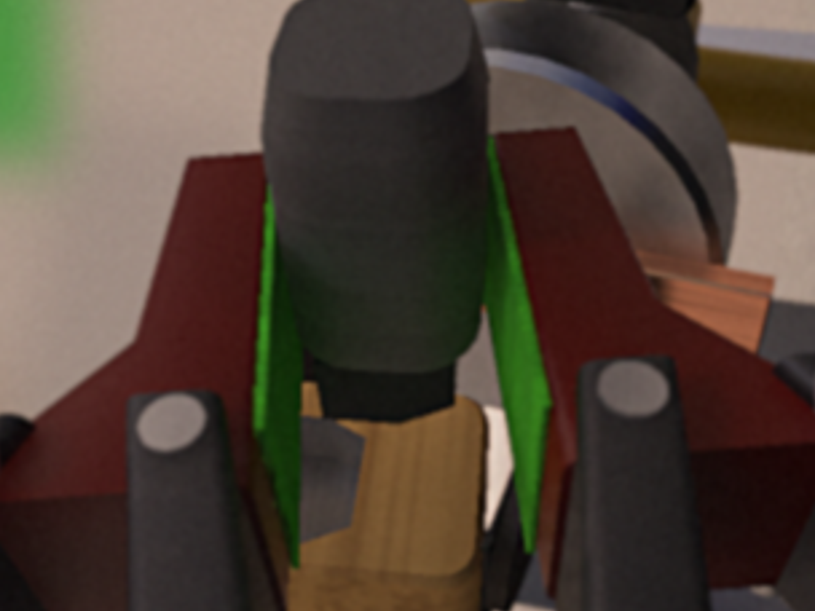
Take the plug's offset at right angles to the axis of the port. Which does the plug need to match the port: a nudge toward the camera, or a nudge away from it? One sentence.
It needs a nudge away from the camera.
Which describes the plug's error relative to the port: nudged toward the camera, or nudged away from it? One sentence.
It's nudged toward the camera.
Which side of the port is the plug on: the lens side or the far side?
the lens side
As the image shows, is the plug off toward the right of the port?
Yes
